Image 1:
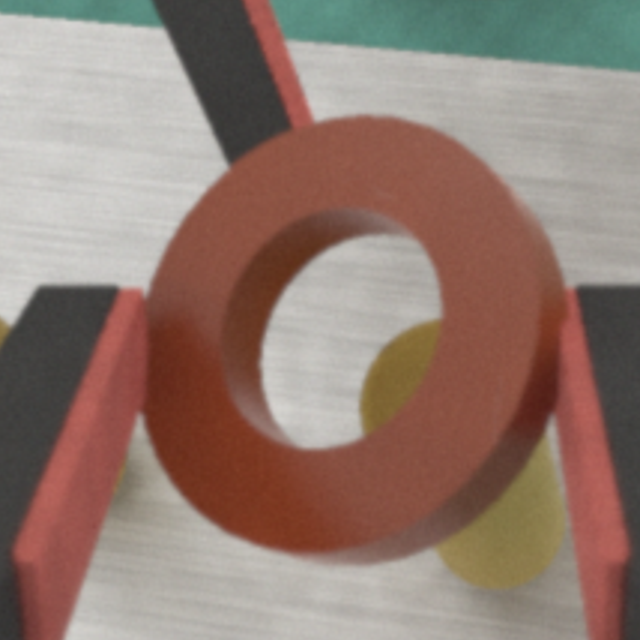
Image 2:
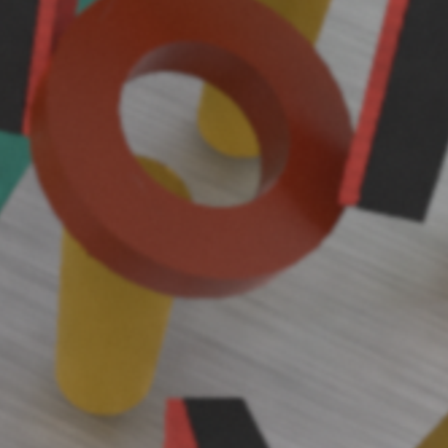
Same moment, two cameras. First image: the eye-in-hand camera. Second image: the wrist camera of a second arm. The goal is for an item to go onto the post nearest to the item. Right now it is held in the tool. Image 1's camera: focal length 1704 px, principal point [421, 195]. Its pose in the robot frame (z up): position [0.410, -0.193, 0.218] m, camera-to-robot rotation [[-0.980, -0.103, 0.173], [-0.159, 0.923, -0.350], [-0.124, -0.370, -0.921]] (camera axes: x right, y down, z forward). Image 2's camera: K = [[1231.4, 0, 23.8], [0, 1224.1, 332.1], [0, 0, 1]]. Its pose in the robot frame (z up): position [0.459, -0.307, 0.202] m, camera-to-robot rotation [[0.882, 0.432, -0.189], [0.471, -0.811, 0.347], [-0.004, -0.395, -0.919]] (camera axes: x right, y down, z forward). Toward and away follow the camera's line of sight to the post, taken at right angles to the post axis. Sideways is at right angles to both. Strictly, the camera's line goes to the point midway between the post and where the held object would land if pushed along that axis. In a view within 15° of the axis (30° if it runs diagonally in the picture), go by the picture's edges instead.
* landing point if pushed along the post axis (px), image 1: [393, 398]
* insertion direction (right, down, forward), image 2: [0.00, 0.40, 0.92]
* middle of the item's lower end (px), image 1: [366, 347]
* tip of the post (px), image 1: [446, 400]
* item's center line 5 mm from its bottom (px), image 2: [198, 131]
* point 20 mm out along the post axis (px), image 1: [420, 338]
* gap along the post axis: 16.7 mm
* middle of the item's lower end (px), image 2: [181, 150]
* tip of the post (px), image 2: [129, 205]
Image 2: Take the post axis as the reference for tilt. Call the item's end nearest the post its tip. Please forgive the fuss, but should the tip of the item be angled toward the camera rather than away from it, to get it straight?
Yes
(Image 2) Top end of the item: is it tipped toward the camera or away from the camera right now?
toward
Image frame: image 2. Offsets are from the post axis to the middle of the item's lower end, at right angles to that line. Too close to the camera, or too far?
Too close.
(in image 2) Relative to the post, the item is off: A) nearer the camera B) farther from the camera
A
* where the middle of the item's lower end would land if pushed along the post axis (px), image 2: [166, 219]
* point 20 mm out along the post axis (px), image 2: [142, 120]
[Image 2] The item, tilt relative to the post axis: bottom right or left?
left
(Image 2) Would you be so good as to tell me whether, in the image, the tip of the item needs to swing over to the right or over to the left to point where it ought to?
It needs to swing 16.9° over to the right.
